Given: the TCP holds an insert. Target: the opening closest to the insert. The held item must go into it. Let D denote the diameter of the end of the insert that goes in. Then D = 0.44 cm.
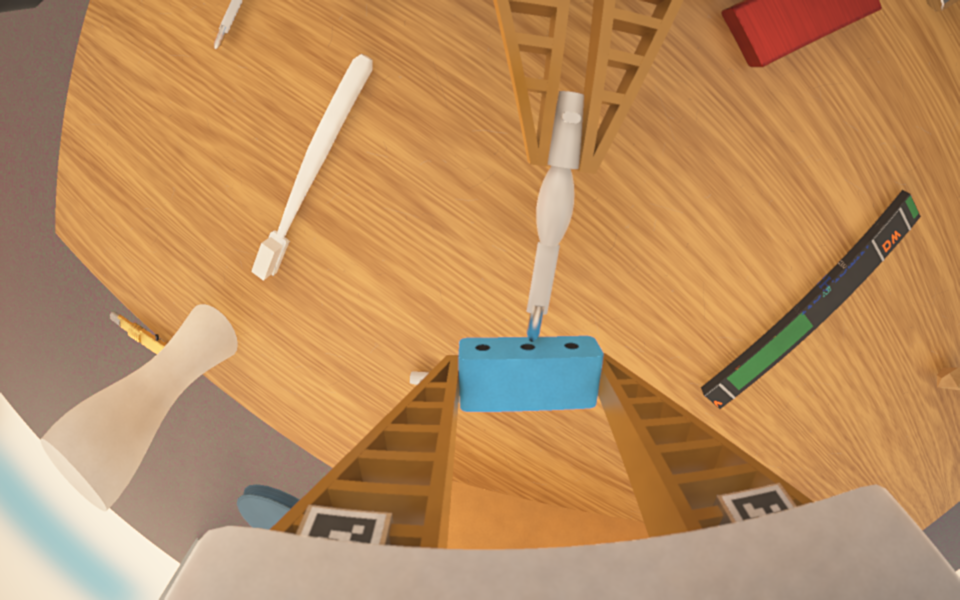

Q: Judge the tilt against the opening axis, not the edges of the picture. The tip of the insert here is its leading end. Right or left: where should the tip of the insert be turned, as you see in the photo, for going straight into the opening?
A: right
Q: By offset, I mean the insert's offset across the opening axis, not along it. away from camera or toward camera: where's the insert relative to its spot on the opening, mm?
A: away from camera, 2 mm
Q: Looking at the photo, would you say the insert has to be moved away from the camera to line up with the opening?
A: No
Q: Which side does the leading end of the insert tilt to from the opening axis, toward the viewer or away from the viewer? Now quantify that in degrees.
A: 2° away
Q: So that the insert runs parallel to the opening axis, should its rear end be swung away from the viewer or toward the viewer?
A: Away
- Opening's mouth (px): [527, 346]
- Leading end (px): [531, 340]
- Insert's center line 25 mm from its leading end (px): [544, 268]
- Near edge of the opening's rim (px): [527, 350]
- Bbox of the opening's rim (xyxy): [520, 343, 535, 350]
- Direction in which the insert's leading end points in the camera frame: [-0.11, 0.91, 0.39]
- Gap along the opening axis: 2 mm
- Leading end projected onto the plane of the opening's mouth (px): [531, 344]
